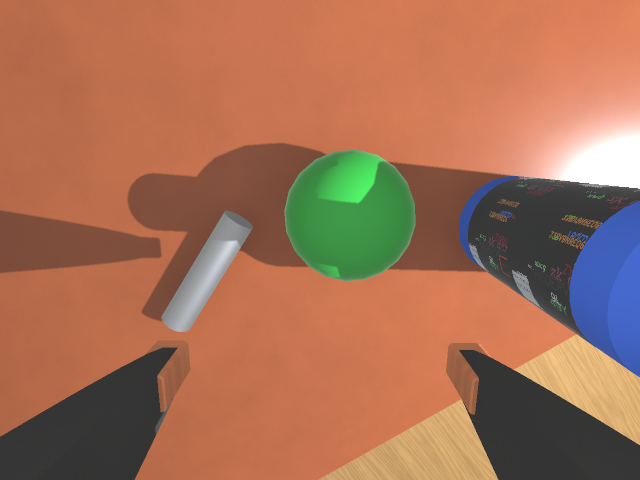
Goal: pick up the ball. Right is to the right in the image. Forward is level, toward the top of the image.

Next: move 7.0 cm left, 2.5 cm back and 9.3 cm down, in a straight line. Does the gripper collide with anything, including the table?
No

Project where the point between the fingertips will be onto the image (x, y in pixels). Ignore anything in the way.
[197, 310]
